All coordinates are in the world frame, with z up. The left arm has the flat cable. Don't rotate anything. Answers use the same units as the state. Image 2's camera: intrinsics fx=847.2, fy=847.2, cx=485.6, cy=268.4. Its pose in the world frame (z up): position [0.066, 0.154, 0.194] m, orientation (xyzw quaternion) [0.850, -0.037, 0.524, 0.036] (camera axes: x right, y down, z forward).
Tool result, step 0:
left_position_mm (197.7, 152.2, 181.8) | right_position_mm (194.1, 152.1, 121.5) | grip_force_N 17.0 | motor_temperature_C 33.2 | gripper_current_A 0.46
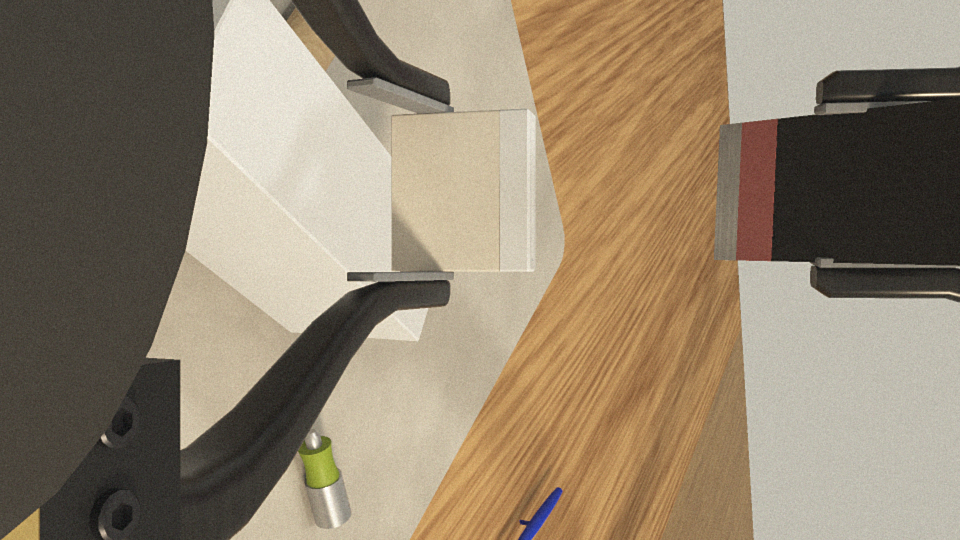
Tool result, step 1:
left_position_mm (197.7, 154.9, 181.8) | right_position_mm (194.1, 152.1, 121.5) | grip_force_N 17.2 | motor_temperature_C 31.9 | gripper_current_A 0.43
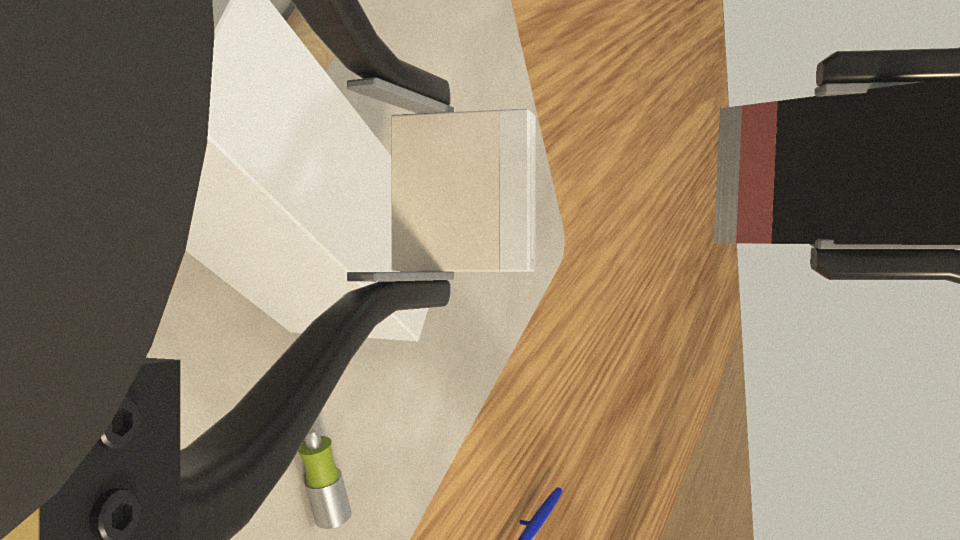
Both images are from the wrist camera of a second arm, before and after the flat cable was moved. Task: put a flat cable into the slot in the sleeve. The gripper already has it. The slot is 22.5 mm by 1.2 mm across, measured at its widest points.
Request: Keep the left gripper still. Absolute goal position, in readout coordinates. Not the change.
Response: (197.7, 154.9, 181.8)
